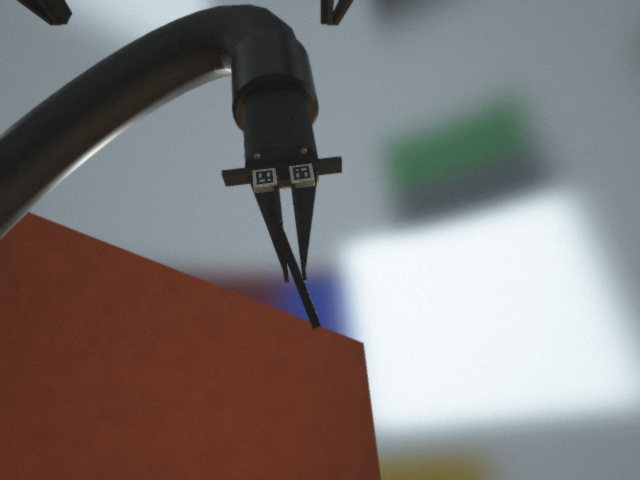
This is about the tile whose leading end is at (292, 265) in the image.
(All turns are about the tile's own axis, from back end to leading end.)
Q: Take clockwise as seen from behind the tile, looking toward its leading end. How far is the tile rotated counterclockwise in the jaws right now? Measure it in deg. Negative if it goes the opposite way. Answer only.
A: -14
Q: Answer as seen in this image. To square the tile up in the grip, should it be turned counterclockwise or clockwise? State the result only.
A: Clockwise
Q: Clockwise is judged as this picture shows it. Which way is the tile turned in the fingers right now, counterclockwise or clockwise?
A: Counterclockwise
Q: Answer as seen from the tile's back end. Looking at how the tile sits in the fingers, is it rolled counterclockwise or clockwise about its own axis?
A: Clockwise
